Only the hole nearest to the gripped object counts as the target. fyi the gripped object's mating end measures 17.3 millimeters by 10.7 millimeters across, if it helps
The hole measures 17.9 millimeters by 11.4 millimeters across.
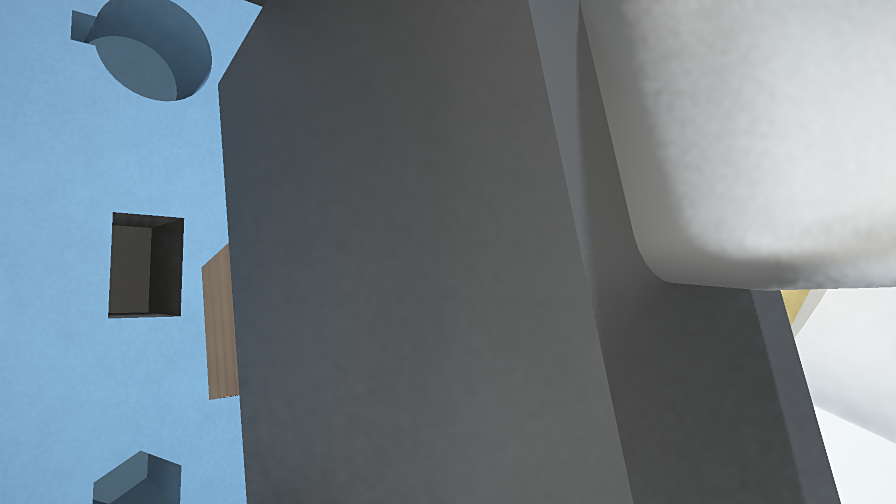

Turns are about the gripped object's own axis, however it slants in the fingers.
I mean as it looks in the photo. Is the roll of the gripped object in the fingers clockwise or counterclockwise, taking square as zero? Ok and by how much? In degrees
Counterclockwise, 0.6 degrees
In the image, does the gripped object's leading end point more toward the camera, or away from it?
Away
